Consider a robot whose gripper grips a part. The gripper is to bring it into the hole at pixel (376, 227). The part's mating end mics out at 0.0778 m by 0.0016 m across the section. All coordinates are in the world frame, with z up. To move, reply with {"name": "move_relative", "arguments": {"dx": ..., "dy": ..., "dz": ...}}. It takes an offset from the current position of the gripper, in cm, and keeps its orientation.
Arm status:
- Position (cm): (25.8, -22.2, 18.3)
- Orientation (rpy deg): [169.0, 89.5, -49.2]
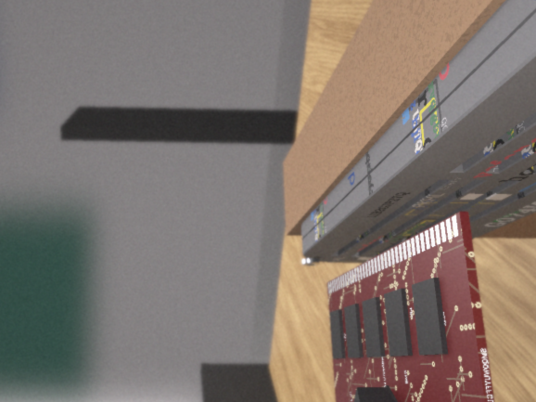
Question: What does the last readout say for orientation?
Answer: [169.0, 89.5, -49.2]
